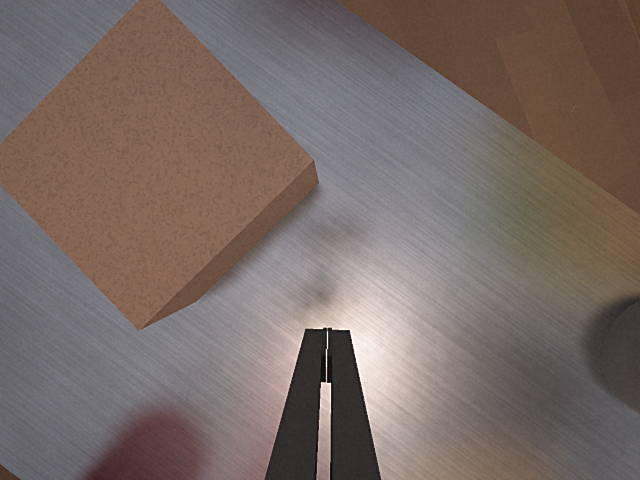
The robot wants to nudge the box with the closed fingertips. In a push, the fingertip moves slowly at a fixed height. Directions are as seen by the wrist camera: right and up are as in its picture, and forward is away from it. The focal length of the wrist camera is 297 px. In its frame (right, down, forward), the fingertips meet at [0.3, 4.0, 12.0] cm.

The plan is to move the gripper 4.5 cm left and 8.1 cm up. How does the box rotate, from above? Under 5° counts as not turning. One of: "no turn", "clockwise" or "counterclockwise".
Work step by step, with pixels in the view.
The push goes from [327, 339] to [214, 139].
In the view, it goes mostly up.
The center of mass is at [177, 175]. Projected to the push's height, it's at [171, 172].
The push's line passes right of the center of mass.
Pushing up, right of the center of mass, turns it counterclockwise.
Answer: counterclockwise

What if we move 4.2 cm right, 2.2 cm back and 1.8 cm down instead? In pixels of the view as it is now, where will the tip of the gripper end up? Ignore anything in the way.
[458, 418]

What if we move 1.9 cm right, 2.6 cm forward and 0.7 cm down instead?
[364, 336]
